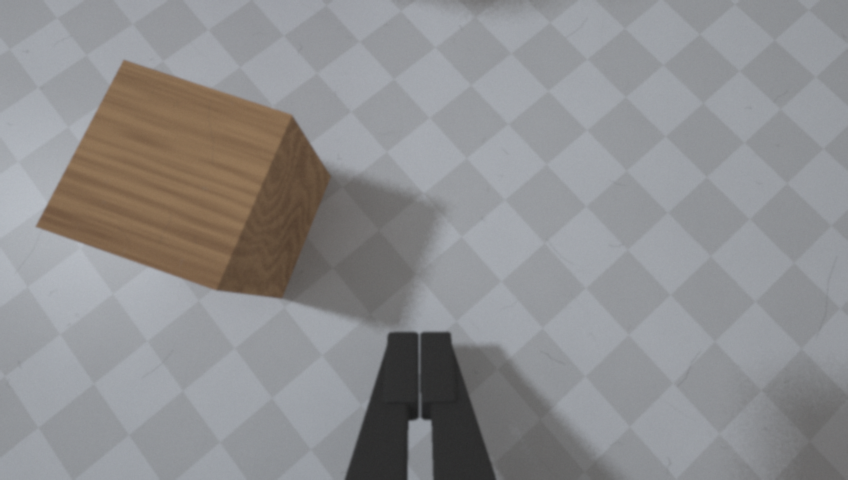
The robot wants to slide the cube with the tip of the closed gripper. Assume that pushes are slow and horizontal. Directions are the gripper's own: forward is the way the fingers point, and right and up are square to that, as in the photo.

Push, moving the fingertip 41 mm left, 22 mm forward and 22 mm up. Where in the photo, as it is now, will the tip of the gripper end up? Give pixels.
(259, 219)

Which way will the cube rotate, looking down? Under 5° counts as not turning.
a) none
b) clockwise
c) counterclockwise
a

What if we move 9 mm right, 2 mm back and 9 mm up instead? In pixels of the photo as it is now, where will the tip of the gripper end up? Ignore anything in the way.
(459, 319)

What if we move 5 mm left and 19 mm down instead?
(402, 388)

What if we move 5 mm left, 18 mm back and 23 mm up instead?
(392, 332)

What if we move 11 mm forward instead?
(419, 308)
